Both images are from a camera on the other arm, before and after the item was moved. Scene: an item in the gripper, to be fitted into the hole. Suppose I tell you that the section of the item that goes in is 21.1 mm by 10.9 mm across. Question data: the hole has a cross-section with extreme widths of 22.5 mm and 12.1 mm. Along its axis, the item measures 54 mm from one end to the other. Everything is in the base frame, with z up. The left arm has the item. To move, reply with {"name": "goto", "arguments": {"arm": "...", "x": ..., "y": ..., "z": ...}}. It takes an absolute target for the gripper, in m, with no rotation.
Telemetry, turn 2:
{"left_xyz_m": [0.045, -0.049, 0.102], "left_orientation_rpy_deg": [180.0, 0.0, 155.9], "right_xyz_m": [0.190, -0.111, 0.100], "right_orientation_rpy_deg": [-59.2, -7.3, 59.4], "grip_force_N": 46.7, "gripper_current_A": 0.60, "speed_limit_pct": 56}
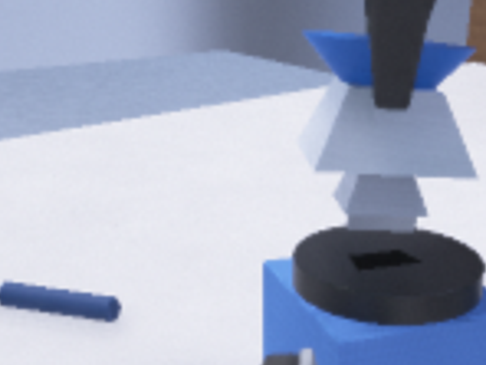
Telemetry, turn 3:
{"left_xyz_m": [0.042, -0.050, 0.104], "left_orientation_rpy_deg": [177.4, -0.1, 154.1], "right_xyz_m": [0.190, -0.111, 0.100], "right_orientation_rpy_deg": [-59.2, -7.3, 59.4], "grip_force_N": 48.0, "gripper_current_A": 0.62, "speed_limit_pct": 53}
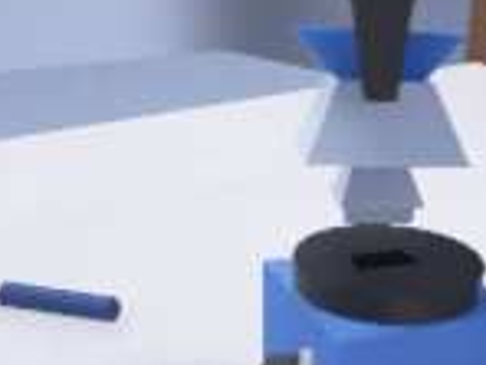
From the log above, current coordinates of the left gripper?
[0.042, -0.050, 0.104]
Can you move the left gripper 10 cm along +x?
{"name": "goto", "arguments": {"arm": "left", "x": 0.142, "y": -0.050, "z": 0.104}}
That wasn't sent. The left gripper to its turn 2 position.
{"name": "goto", "arguments": {"arm": "left", "x": 0.045, "y": -0.049, "z": 0.102}}
